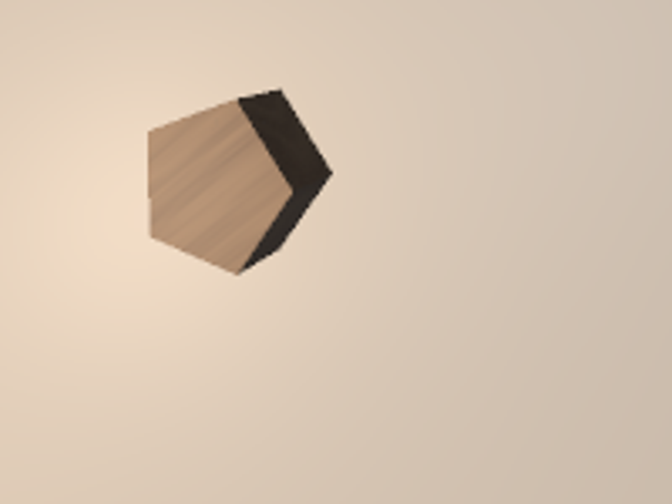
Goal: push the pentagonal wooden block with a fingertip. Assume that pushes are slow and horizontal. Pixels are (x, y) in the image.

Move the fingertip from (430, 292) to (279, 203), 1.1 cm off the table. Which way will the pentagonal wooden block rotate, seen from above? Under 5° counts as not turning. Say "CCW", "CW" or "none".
none
